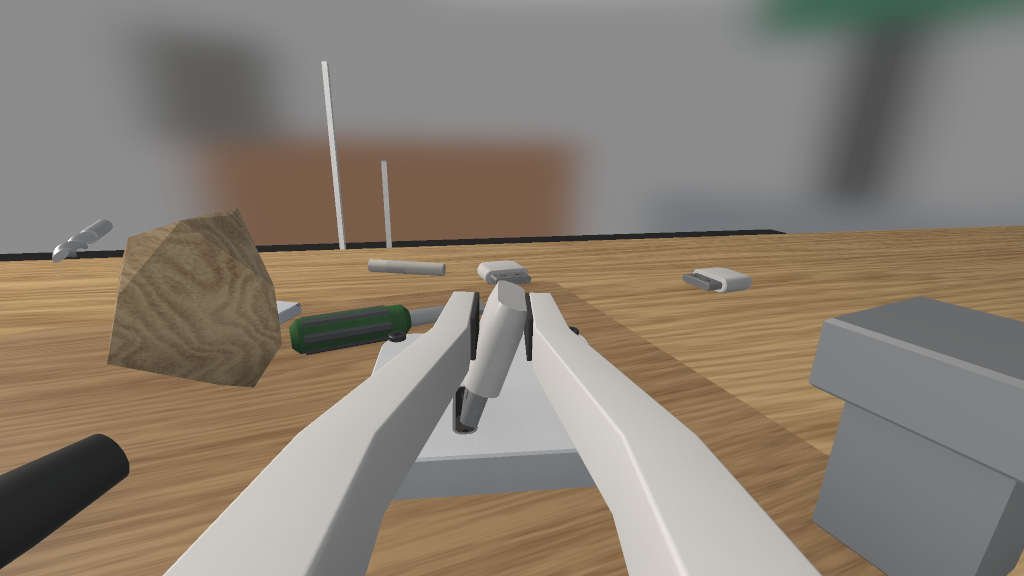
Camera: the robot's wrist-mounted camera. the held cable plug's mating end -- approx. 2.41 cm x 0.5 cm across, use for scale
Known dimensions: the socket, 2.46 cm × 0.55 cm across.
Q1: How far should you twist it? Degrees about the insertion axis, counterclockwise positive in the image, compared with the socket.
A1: +5.8
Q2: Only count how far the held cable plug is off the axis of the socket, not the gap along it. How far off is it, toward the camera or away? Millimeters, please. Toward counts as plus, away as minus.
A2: +5 mm
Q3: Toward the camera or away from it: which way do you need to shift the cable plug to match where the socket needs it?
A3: Away
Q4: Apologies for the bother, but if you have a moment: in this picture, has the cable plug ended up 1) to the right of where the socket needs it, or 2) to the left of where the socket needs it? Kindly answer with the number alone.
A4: 1
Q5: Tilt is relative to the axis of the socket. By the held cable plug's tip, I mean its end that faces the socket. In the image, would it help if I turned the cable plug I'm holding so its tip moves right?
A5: Yes
